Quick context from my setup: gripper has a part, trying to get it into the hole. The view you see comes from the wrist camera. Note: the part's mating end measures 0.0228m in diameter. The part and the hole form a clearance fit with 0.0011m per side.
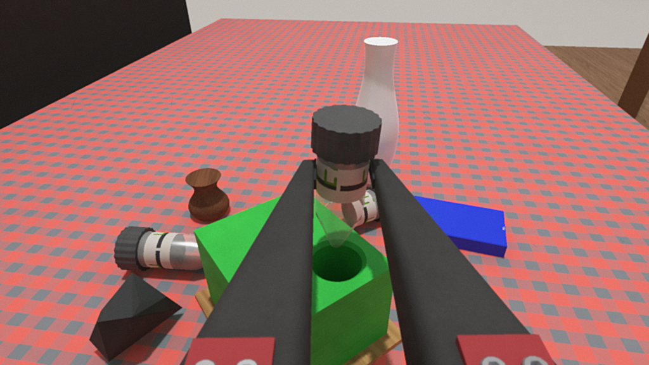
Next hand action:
Tilt the part's back end 3 deg to the left, pivoting on its tip. Move the part 10 mm toward the viewer. Then slide it straight in.
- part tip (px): (336, 243)
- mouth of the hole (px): (336, 259)
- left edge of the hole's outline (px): (310, 258)
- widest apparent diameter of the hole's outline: 52 px
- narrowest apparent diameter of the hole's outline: 37 px
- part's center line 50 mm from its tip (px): (343, 156)
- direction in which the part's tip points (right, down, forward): [-0.05, 0.83, 0.55]
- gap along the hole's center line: 1 mm
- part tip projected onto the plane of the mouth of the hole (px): (335, 245)
